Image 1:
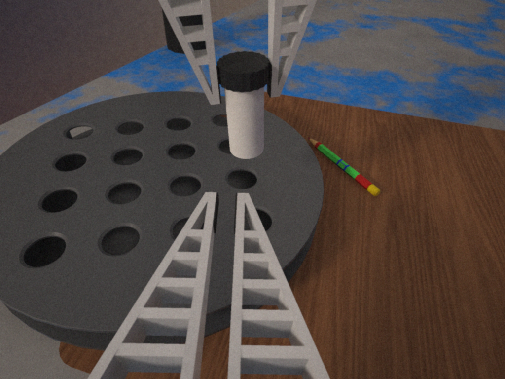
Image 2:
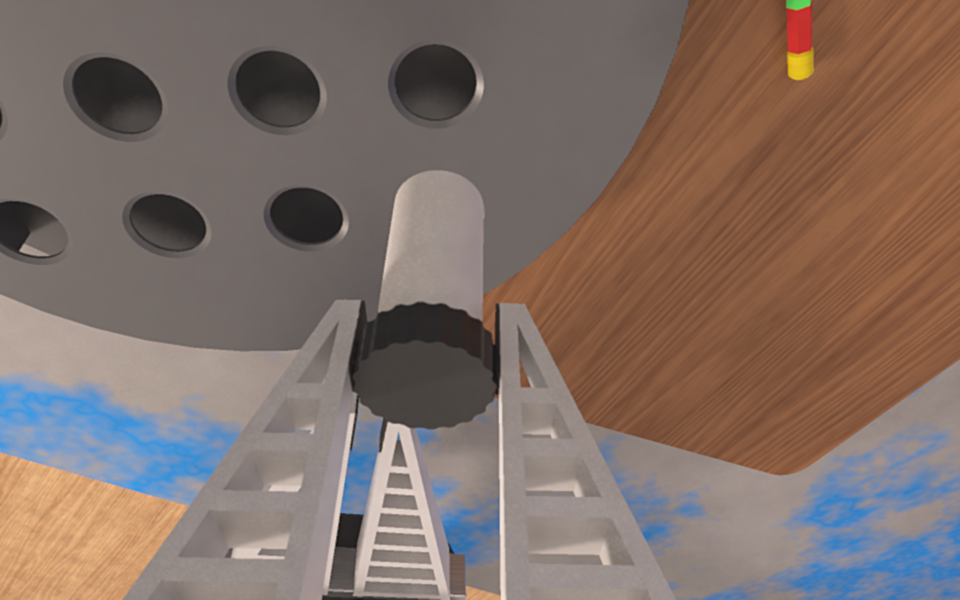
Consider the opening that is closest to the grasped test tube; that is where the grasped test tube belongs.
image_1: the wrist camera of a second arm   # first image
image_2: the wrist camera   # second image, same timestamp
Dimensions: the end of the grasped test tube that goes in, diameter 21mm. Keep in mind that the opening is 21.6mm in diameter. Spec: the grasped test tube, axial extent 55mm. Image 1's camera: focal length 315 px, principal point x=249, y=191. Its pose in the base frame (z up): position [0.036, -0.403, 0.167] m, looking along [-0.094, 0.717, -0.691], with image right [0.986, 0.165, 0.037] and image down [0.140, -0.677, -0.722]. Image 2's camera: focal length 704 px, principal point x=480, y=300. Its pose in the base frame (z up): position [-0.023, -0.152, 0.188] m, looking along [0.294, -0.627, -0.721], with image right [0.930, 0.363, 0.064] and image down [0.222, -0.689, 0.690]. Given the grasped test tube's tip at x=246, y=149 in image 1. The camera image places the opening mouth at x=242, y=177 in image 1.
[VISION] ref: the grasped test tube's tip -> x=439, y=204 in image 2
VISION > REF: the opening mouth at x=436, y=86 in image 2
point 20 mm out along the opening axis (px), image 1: x=243, y=155
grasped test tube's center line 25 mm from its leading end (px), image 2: x=433, y=276
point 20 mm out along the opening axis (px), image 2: x=437, y=125
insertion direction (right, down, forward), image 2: [-0.06, -0.69, 0.72]
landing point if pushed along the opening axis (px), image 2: x=436, y=130
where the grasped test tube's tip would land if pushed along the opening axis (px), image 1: x=245, y=189
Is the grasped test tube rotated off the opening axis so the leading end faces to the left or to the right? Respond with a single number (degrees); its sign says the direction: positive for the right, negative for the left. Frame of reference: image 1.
4
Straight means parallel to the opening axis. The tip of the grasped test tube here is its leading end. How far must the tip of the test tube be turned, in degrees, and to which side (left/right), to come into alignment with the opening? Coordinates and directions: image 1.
4 degrees, left
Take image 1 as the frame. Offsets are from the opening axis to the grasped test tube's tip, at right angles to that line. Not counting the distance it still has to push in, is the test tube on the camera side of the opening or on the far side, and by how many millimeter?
On the camera side, 12.7 mm.
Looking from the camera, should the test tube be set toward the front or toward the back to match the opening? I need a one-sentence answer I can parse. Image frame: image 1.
It should be set toward the back.
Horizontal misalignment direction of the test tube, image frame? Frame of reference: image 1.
right
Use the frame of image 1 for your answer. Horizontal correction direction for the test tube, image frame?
left
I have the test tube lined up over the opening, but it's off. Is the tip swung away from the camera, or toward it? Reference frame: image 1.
Away from the camera.
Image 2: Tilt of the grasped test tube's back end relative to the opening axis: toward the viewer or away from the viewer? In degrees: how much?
1° away
